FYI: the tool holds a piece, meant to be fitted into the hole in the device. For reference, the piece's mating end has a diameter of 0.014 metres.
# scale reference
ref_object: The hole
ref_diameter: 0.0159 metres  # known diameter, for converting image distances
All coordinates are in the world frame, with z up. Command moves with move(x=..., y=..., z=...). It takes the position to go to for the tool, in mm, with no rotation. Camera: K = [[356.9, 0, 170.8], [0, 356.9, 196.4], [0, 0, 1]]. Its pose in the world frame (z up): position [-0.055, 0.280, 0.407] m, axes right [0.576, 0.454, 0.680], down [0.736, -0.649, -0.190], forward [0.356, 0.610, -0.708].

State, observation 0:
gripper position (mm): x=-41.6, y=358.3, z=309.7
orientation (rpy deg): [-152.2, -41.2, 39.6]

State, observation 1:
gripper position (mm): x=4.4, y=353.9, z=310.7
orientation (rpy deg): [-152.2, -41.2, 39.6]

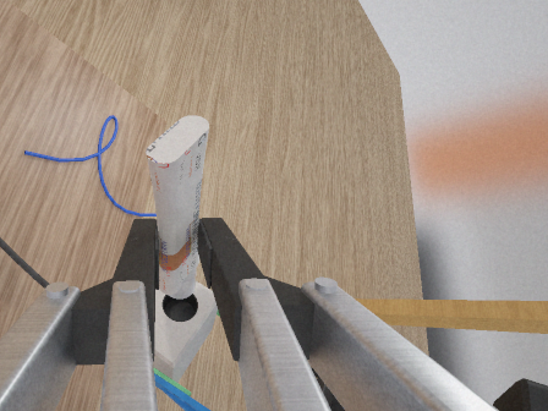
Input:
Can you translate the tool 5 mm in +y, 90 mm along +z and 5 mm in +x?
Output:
move(x=9.4, y=358.9, z=400.7)
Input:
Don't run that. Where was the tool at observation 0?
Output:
x=-41.6, y=358.3, z=309.7
